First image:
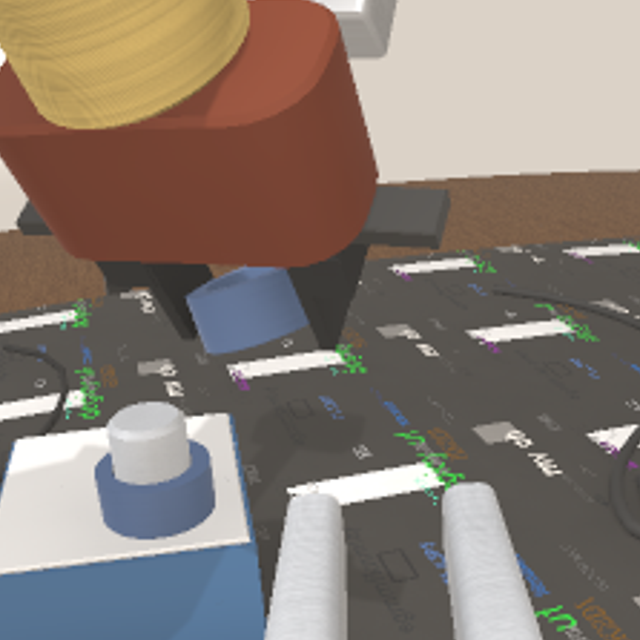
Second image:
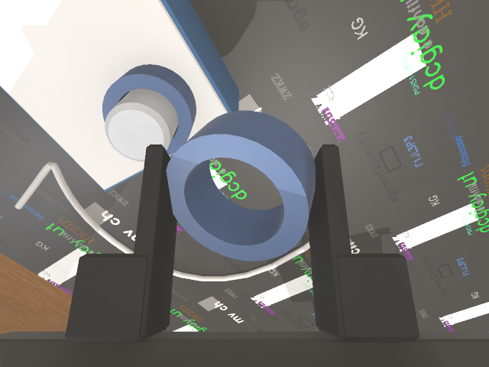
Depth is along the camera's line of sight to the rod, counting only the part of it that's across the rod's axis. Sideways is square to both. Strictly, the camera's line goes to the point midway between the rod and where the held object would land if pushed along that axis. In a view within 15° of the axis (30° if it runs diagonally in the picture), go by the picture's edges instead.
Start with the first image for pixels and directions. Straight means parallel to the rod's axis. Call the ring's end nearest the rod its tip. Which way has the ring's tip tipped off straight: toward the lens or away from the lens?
Toward the lens, by 10°.
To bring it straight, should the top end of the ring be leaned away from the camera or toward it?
Lean it 10 degrees toward the camera.
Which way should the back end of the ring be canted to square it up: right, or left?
It should be canted right.
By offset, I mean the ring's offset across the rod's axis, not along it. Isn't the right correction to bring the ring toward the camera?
No
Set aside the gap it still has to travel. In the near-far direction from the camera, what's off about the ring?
It's too near the camera.
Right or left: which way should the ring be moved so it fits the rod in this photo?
left
